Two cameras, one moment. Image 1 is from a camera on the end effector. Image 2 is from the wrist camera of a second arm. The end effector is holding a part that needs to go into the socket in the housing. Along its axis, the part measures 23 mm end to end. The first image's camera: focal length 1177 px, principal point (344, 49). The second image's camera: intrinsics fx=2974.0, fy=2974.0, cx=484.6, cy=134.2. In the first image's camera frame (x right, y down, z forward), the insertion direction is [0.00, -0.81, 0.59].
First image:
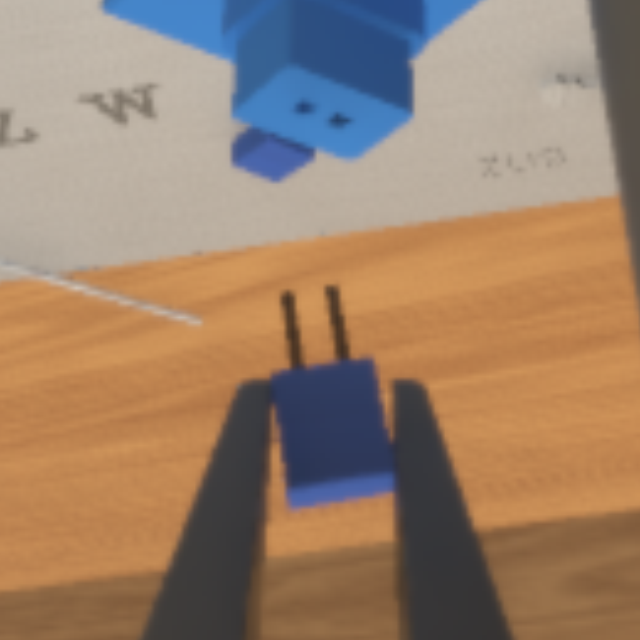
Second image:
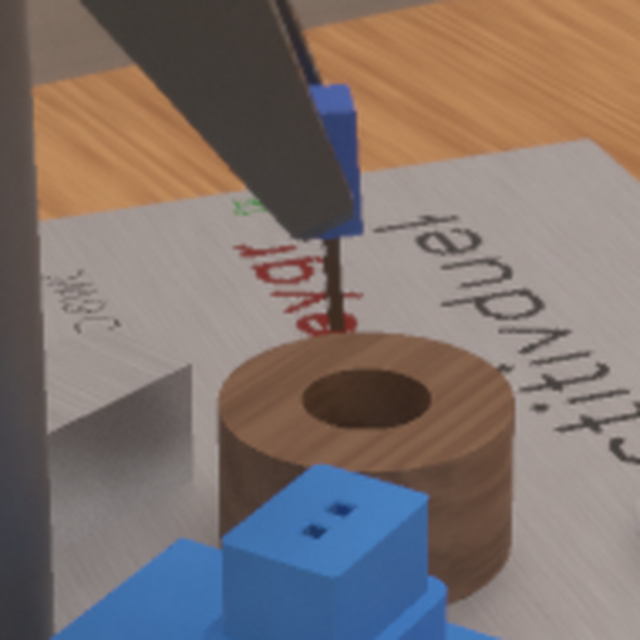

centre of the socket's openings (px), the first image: (322, 116)
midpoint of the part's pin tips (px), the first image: (309, 291)
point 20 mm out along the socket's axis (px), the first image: (321, 262)
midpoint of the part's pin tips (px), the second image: (335, 321)
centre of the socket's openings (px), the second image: (326, 518)
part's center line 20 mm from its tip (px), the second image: (323, 126)
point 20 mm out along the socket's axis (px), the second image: (326, 344)
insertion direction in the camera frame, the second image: [-0.02, 0.92, 0.39]
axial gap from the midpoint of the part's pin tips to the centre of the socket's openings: 23 mm
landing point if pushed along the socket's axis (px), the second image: (335, 524)
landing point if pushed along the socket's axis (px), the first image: (312, 119)
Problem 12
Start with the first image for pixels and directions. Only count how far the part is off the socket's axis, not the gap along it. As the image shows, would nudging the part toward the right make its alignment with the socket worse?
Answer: No
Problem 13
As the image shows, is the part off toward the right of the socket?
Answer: No
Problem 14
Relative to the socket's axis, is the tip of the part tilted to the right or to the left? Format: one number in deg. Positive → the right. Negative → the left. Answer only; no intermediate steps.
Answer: -9
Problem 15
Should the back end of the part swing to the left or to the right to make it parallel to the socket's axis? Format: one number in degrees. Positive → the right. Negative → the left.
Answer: -9
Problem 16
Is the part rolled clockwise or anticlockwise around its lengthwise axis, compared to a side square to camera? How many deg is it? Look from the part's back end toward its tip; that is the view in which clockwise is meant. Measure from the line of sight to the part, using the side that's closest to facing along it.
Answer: Hard to tell from this view: probably between 24 deg clockwise and 15 deg anticlockwise. A closer look or another angle would help.
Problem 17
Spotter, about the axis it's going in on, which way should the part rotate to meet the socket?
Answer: Clockwise
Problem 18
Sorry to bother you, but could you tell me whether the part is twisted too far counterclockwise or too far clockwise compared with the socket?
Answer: Counterclockwise
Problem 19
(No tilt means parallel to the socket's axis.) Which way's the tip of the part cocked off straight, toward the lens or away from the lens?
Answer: Away
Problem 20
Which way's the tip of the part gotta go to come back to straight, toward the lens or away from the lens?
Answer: Toward
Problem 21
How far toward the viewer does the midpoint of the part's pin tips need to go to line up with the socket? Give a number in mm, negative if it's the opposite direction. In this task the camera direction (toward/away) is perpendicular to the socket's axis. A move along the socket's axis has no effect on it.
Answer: 1
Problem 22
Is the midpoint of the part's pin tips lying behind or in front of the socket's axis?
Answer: behind
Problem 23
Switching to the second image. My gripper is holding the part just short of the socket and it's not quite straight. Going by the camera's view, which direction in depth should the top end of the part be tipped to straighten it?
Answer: Toward the camera
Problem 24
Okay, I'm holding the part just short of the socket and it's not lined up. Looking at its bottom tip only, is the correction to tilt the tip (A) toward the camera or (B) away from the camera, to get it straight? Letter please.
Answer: B
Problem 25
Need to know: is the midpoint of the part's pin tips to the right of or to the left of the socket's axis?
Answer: right
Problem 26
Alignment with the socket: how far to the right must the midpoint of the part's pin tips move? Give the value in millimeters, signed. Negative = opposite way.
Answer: -1
